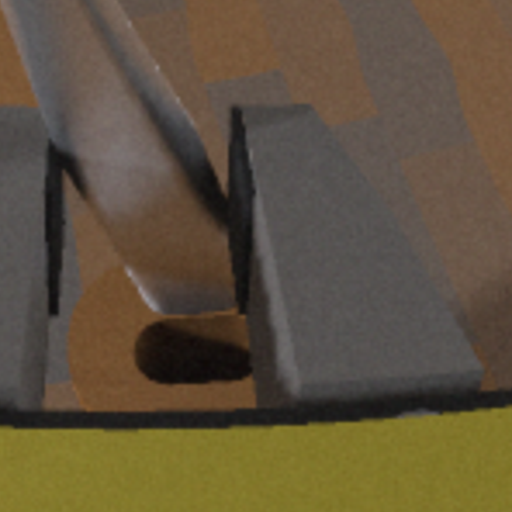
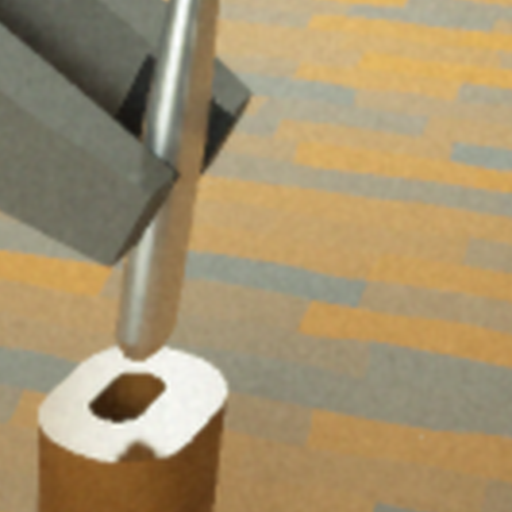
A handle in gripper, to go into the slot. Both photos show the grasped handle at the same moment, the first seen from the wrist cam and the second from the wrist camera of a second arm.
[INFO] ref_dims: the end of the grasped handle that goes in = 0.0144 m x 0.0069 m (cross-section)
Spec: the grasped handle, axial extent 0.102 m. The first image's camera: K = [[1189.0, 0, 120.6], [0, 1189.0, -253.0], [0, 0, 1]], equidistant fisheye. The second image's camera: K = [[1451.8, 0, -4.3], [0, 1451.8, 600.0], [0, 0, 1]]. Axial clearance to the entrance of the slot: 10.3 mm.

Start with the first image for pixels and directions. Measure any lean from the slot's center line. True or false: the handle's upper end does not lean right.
true
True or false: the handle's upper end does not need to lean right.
false
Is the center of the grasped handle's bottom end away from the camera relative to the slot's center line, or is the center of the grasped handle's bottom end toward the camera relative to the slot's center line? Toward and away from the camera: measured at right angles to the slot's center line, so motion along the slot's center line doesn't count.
Away
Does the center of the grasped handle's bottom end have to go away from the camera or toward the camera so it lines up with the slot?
Toward
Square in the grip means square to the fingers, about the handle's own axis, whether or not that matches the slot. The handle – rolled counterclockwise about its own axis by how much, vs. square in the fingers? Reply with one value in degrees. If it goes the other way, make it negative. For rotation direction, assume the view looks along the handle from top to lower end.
-0.1
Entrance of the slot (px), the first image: [199, 349]
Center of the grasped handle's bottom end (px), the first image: [207, 298]
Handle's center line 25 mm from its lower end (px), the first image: [159, 206]
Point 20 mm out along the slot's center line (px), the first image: [193, 287]
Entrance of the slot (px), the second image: [128, 396]
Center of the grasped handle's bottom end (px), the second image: [141, 353]
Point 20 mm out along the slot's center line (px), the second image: [133, 292]
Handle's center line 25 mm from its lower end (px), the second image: [163, 205]
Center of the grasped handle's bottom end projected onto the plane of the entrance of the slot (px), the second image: [138, 405]
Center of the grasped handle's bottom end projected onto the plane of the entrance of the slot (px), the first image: [210, 329]
